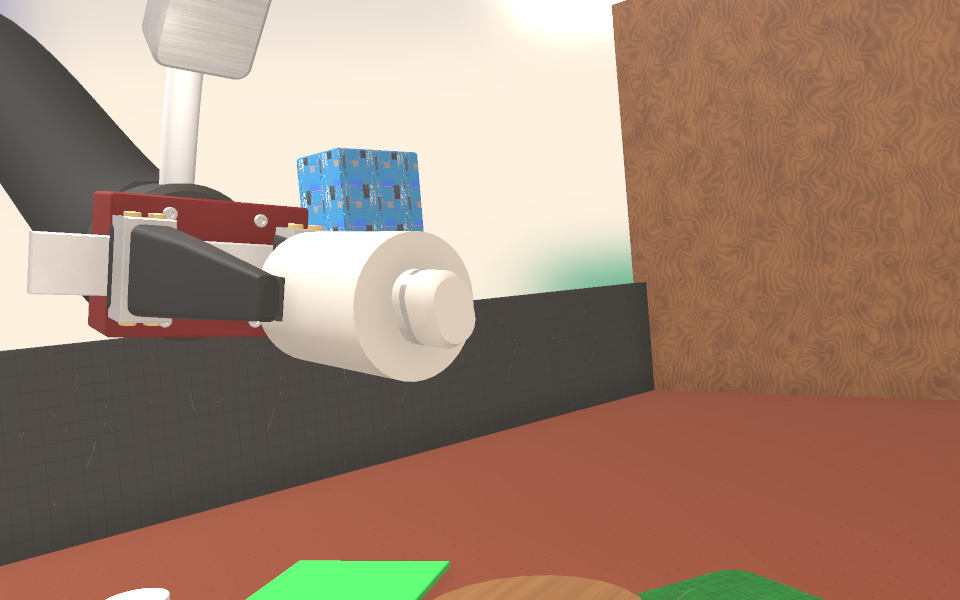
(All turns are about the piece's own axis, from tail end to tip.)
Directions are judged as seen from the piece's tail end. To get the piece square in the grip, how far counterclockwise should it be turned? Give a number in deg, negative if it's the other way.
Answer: 20.4
